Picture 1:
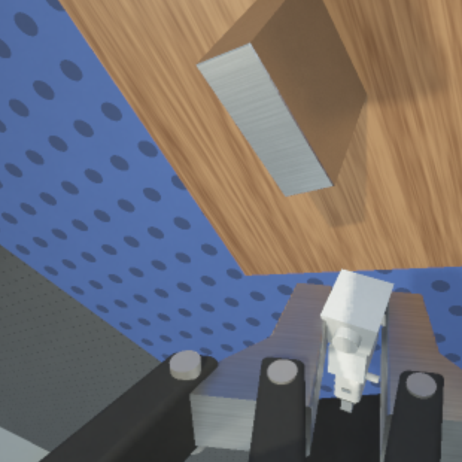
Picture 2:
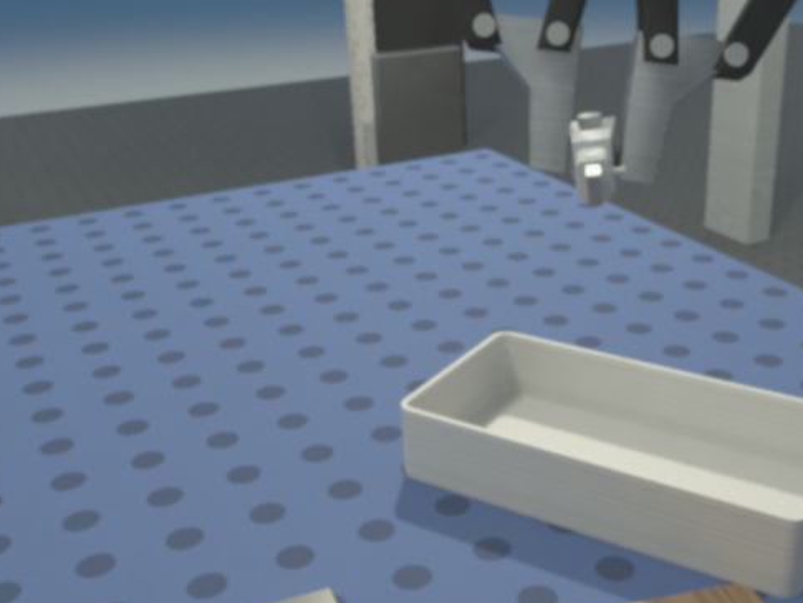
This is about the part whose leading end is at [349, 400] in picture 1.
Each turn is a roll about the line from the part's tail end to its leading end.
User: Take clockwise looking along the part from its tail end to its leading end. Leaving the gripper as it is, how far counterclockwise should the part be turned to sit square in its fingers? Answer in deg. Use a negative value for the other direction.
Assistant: 14
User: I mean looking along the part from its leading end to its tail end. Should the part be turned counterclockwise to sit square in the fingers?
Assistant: no
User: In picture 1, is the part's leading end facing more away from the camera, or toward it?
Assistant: away
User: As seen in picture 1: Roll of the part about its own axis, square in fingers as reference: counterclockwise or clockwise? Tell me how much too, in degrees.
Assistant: clockwise, 14 degrees
